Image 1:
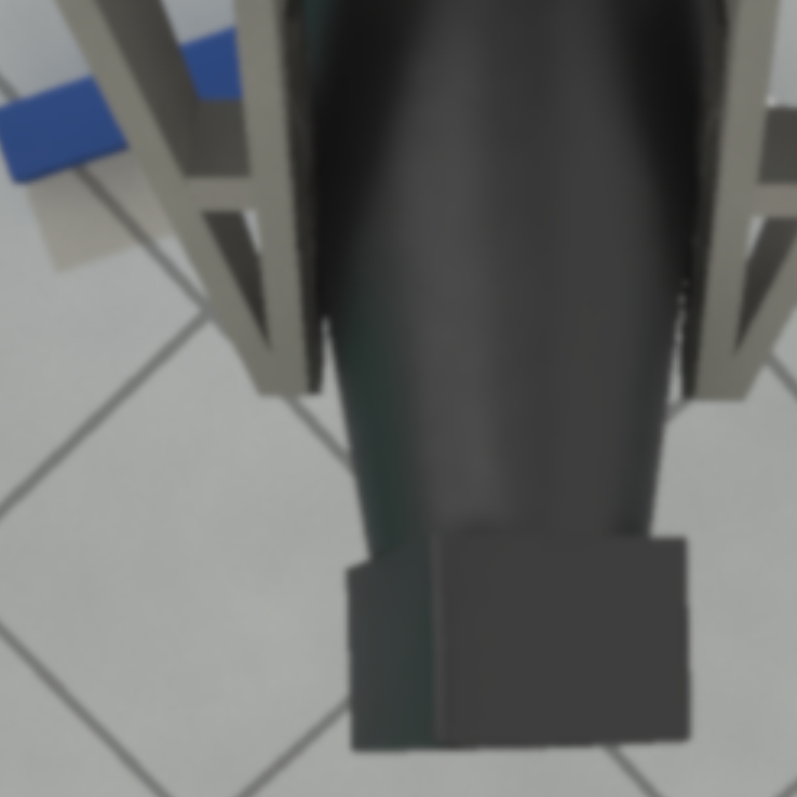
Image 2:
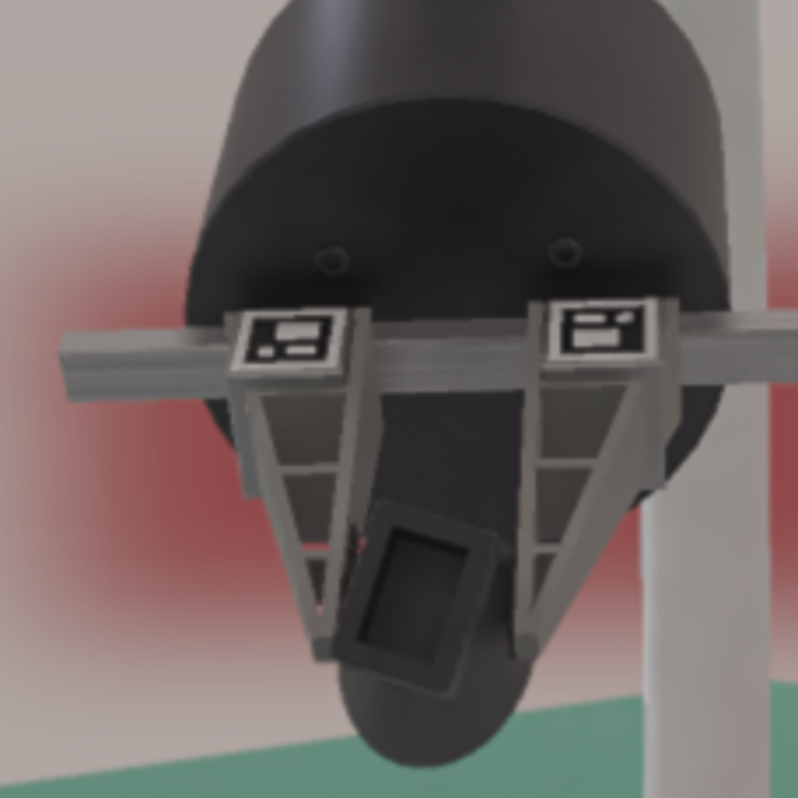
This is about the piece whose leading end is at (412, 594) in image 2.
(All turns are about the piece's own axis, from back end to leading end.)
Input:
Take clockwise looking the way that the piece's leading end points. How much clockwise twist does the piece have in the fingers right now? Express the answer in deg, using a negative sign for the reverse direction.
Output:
-18
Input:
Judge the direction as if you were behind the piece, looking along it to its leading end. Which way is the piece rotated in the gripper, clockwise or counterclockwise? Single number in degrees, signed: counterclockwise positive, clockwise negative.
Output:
+18
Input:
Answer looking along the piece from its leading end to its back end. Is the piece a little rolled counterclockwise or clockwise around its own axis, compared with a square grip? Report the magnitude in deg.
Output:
Clockwise, 18 degrees
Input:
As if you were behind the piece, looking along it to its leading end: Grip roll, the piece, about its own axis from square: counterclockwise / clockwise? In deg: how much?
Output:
Counterclockwise, 18 degrees
